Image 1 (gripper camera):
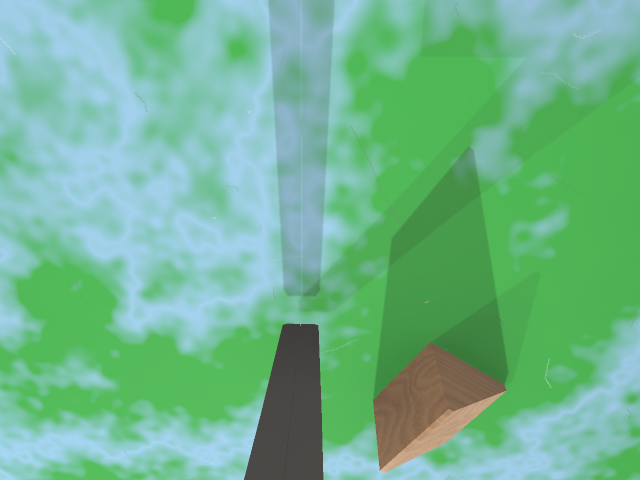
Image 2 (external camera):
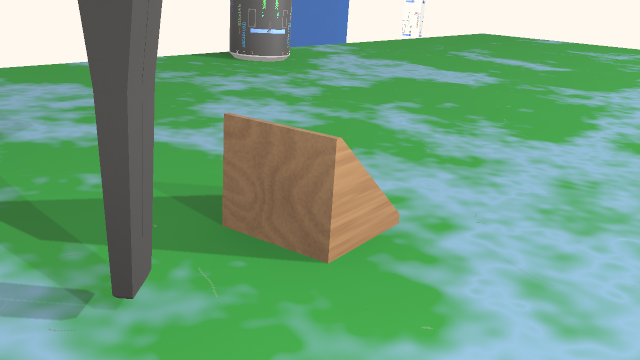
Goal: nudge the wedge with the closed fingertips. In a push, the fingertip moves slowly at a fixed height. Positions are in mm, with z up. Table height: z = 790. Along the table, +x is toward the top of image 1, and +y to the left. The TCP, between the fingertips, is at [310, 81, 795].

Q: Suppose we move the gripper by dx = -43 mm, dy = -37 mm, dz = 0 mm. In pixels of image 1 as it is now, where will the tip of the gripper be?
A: [395, 415]

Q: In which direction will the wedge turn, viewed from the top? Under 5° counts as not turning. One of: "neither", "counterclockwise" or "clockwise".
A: counterclockwise
